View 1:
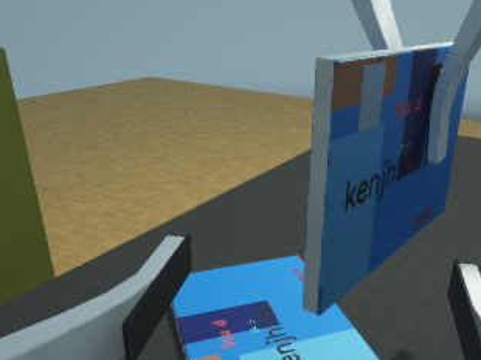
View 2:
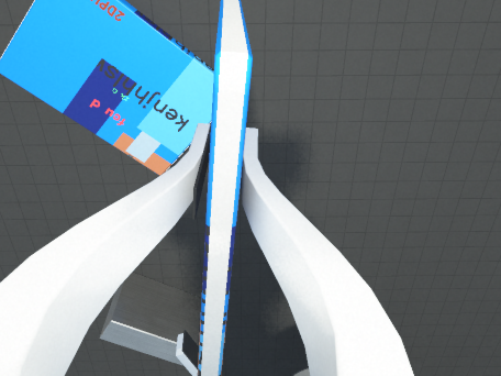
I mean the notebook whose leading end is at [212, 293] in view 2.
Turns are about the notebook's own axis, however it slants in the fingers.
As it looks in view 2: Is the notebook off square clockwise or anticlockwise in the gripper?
Anticlockwise
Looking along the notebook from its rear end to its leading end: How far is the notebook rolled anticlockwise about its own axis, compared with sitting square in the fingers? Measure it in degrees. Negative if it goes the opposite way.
5
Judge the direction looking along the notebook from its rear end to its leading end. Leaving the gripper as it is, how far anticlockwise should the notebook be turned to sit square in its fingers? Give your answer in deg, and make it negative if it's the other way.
-5
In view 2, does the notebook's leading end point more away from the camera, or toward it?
Away
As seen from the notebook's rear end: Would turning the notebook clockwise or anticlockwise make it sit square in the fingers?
Clockwise
